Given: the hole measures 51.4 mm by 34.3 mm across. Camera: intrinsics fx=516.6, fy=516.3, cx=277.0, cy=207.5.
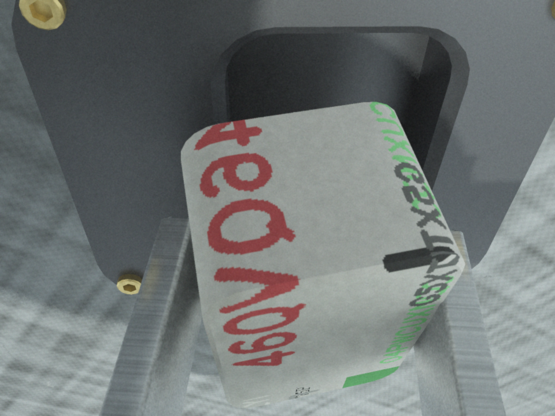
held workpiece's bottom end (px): [287, 210]
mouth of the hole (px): [329, 177]
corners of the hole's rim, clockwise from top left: [221, 41], [468, 39], [398, 264], [235, 269]
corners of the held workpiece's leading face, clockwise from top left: [180, 129], [397, 97], [353, 260], [214, 285]
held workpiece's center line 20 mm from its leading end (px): [317, 321]
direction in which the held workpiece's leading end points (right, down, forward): [-0.21, -0.81, 0.54]
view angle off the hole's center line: 44°
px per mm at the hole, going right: 5.8
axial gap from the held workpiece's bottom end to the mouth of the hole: 5.8 mm
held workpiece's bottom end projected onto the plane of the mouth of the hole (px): [285, 186]

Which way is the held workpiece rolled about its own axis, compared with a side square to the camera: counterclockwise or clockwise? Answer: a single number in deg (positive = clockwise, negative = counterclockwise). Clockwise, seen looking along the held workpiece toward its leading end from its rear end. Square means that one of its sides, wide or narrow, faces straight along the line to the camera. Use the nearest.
9

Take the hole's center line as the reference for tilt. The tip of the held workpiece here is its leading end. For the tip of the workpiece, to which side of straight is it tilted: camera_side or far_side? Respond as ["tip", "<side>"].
["tip", "camera_side"]

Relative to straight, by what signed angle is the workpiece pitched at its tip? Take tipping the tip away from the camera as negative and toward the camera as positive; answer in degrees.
+11°

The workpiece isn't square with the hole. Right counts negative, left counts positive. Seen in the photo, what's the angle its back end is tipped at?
-7°

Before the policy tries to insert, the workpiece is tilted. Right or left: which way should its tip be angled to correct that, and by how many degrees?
Right, 7 degrees

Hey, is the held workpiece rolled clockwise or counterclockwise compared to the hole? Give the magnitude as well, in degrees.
counterclockwise, 2°

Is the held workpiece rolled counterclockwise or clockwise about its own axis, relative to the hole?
counterclockwise

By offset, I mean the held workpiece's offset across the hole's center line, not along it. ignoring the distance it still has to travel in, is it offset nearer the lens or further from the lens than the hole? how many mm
further from the lens, 0.8 mm

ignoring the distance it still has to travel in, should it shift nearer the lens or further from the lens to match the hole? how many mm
nearer the lens, 0.8 mm
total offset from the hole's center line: 7.8 mm
